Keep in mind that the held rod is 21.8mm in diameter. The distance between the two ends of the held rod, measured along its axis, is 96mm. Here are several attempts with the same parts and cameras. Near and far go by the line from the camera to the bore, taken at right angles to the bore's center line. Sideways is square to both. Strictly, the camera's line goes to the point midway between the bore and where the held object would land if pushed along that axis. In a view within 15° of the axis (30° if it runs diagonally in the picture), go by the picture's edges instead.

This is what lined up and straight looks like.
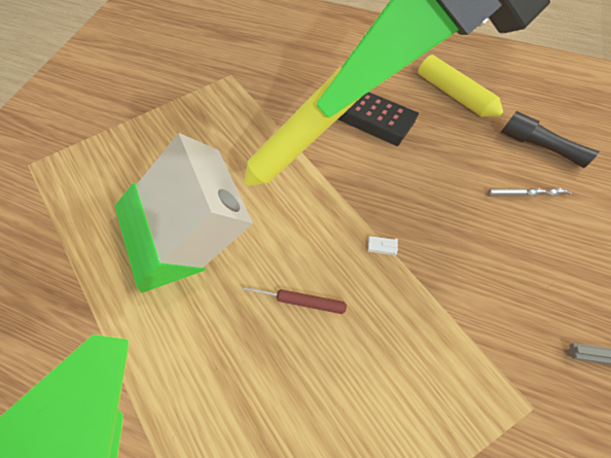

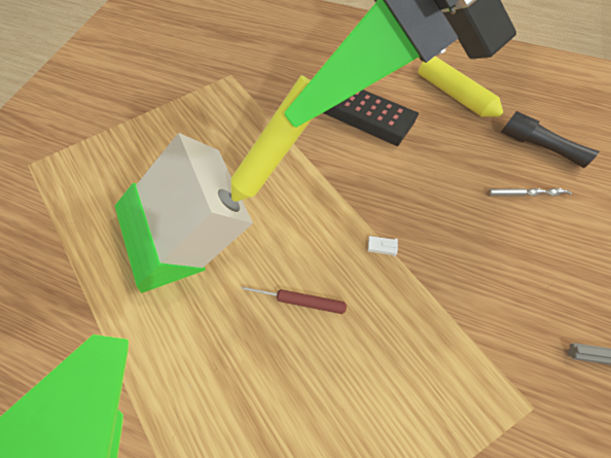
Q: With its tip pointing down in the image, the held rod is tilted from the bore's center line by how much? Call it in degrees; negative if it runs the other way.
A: 10
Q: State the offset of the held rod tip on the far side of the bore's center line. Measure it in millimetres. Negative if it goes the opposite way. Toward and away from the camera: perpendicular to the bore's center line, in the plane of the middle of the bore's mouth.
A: 0.2
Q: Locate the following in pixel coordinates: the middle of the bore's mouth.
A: (229, 200)
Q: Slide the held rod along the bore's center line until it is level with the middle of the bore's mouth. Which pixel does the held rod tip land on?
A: (231, 202)

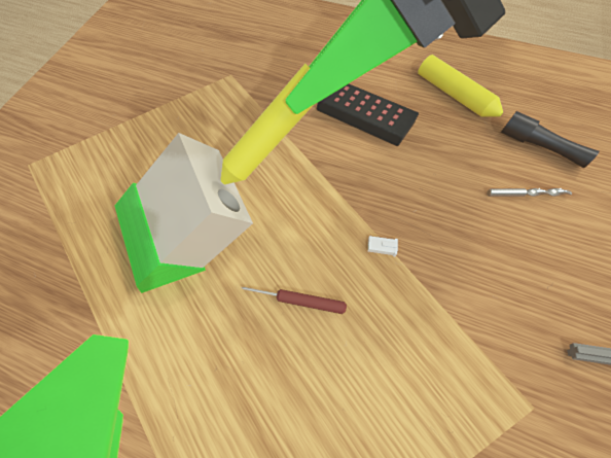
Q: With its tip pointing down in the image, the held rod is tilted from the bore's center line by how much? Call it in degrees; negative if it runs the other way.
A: 3
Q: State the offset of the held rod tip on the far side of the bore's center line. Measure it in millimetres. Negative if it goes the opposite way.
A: -0.2
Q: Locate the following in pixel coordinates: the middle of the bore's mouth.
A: (229, 200)
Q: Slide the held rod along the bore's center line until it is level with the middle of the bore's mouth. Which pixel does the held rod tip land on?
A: (217, 188)

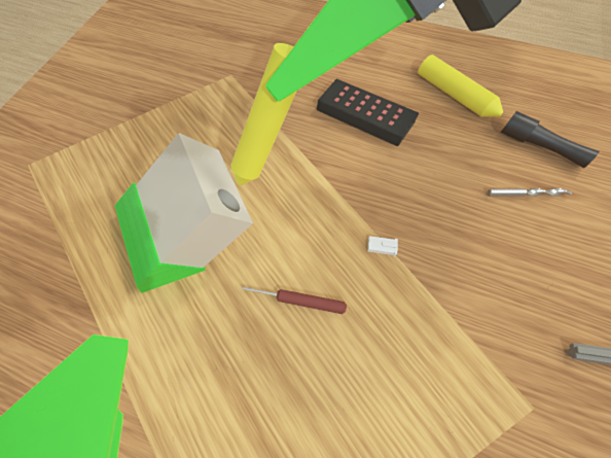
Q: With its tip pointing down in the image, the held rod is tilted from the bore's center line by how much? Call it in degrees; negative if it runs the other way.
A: 19
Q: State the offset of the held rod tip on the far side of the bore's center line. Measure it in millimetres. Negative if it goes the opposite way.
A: -0.3
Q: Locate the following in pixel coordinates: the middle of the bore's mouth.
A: (229, 200)
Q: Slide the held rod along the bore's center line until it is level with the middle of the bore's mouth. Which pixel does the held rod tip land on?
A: (225, 197)

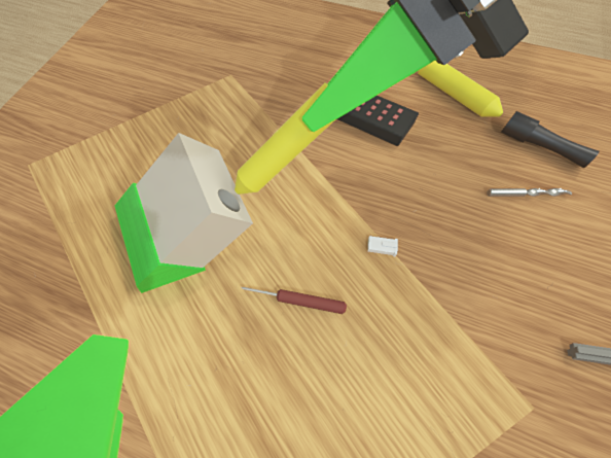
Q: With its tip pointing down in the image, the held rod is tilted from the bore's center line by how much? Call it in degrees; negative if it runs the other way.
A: 0
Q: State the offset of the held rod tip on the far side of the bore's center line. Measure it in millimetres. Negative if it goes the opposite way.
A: 5.3
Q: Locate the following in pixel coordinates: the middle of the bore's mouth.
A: (229, 200)
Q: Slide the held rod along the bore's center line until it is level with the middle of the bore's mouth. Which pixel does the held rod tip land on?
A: (230, 197)

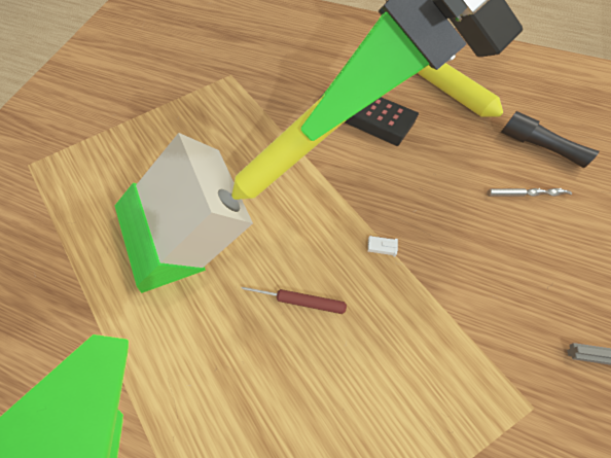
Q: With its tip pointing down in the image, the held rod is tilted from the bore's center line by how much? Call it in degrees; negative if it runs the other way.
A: -2
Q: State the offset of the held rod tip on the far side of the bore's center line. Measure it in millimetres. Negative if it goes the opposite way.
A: 5.0
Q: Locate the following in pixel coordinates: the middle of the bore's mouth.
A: (229, 200)
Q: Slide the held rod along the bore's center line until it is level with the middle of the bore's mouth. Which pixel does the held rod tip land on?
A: (231, 199)

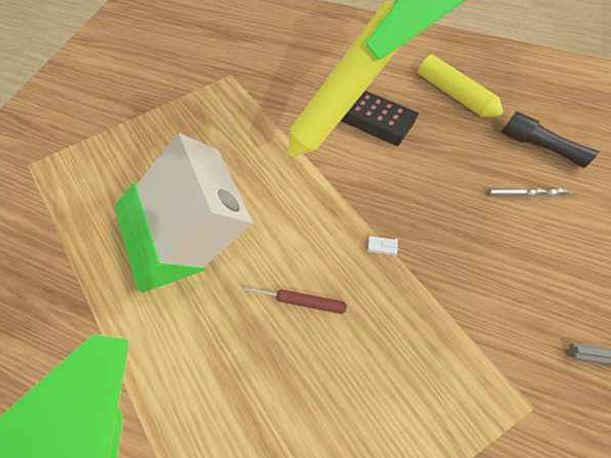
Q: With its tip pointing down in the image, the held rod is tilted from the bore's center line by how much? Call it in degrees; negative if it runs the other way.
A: 9
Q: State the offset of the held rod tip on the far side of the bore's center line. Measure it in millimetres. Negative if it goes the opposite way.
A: -8.0
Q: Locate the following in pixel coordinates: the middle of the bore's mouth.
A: (229, 200)
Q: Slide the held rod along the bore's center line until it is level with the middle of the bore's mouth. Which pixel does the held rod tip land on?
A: (232, 210)

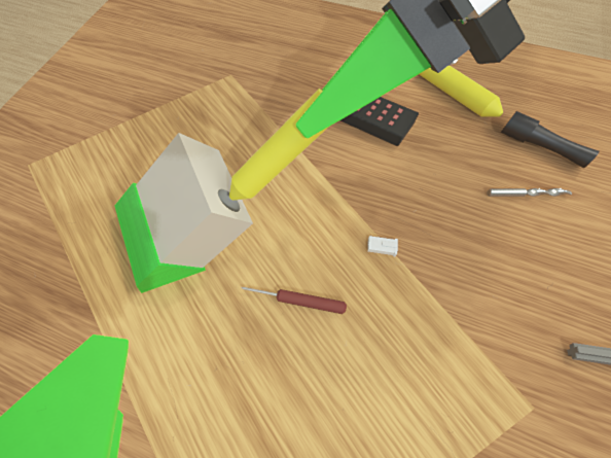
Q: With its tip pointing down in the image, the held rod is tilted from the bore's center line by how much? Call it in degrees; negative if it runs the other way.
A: 0
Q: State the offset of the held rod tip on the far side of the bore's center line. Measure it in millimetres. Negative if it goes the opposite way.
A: 0.1
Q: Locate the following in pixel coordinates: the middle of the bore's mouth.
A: (229, 200)
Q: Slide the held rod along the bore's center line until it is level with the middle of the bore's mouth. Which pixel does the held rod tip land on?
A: (229, 200)
